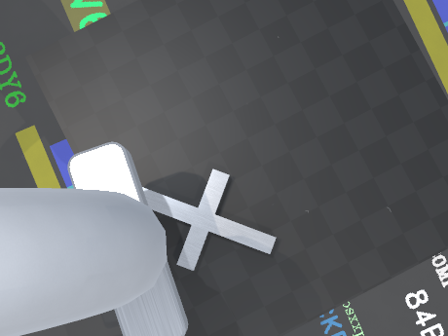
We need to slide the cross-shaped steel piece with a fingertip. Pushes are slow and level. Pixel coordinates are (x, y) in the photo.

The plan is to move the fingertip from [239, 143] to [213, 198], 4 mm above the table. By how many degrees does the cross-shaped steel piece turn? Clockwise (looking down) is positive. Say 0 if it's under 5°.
0
